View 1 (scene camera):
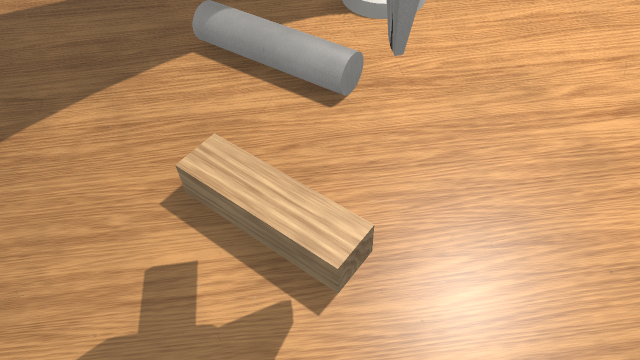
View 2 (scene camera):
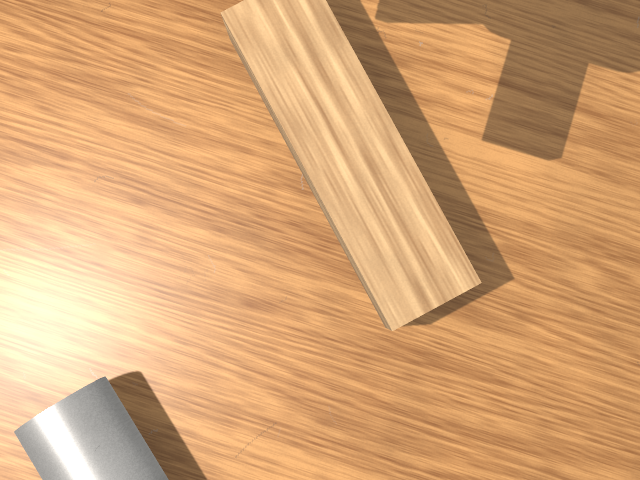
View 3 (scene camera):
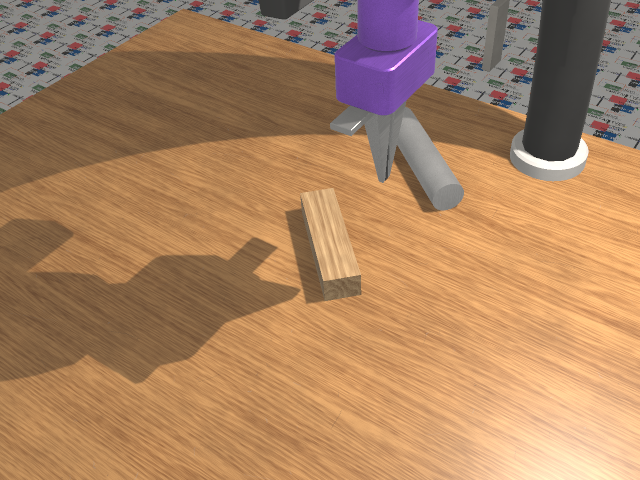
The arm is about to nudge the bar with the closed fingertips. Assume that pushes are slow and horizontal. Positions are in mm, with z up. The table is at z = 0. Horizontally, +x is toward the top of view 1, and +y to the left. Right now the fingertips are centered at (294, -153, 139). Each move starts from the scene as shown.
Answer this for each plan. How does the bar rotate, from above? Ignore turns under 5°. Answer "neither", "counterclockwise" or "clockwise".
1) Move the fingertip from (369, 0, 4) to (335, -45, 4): neither
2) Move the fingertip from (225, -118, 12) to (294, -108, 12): counterclockwise
